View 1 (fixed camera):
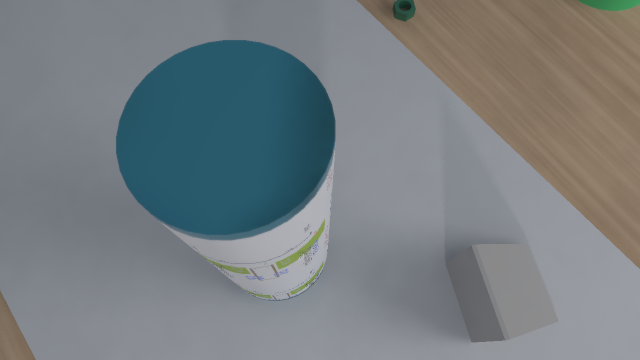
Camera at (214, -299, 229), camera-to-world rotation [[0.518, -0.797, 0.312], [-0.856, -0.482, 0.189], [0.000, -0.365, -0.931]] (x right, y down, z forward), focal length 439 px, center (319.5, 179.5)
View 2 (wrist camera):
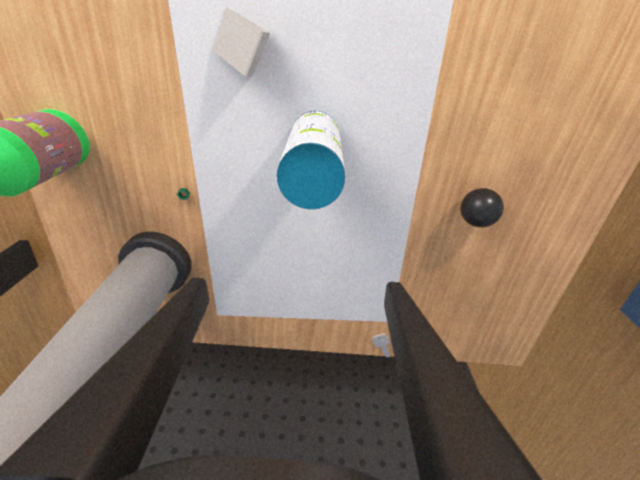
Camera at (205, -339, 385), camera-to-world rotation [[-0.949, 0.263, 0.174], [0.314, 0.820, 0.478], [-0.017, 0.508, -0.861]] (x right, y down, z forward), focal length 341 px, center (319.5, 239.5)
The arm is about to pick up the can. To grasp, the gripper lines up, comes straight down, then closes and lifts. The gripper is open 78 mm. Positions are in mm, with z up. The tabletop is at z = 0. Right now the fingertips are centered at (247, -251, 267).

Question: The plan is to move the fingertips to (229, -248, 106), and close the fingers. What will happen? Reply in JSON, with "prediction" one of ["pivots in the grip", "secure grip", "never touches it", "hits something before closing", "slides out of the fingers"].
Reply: {"prediction": "hits something before closing"}

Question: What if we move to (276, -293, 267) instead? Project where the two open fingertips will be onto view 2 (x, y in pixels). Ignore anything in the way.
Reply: (92, 228) and (288, 232)

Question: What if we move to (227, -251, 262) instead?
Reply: (252, 271) and (428, 274)

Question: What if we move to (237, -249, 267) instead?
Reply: (231, 288) and (409, 292)

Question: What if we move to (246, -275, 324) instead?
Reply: (103, 358) and (399, 365)

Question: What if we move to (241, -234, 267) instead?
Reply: (237, 314) and (406, 318)

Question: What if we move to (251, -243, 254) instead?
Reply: (216, 288) and (376, 291)

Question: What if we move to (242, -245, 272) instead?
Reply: (223, 306) and (402, 310)

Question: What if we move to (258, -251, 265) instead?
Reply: (188, 292) and (361, 296)
